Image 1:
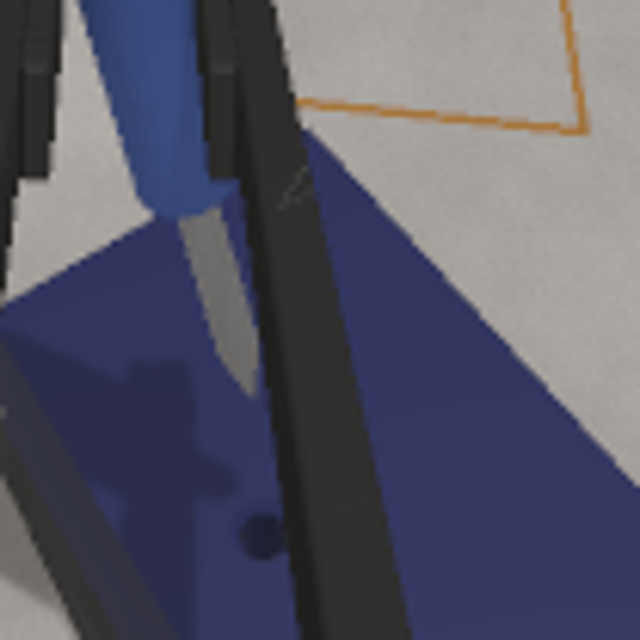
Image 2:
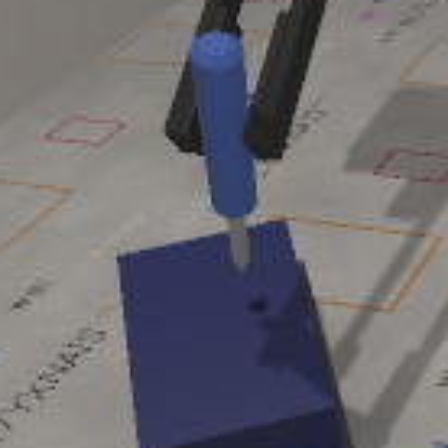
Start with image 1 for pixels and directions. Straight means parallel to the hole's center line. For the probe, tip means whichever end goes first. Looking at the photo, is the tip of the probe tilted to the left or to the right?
To the right.
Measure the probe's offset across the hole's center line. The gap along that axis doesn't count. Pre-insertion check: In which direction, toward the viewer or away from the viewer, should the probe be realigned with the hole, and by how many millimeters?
Toward the viewer, 3 mm
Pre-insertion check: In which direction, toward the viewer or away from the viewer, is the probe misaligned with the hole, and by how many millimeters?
Away from the viewer, 3 mm
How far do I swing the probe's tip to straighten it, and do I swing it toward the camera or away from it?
5°, away from the camera
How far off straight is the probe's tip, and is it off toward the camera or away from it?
5°, toward the camera
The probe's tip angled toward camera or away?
toward
